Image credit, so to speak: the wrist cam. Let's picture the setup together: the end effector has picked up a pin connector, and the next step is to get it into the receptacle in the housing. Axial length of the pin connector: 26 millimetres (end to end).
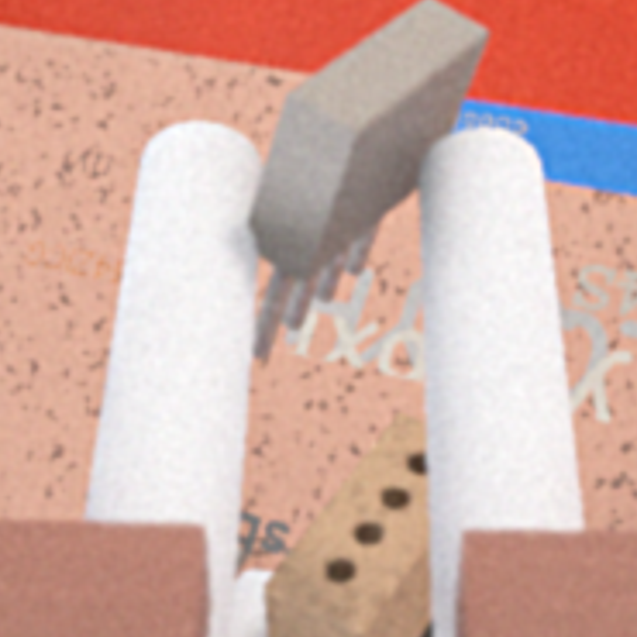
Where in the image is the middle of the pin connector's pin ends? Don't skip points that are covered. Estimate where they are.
(307, 308)
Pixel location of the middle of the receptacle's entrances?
(381, 513)
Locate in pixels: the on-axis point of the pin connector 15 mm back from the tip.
(355, 172)
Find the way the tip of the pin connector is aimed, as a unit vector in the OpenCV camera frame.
[-0.27, 0.73, 0.63]
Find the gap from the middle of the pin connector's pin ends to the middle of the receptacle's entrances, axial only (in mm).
24.1
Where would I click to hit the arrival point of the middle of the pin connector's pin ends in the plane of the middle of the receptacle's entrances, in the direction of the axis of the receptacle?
(319, 501)
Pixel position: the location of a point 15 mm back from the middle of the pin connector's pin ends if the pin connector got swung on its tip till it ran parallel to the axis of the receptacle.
(298, 166)
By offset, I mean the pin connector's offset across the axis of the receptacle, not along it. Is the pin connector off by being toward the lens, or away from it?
Away from the lens, 1.9 mm.
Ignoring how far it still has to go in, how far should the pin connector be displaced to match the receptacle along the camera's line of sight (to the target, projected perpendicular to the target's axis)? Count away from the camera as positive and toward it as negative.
-1.9 mm
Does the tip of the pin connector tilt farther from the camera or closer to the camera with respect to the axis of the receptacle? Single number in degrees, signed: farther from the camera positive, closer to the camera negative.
+1
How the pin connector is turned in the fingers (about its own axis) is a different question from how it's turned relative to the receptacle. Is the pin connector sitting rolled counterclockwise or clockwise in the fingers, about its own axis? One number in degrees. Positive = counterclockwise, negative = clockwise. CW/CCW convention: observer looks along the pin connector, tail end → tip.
-31
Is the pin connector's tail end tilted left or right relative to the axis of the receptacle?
right
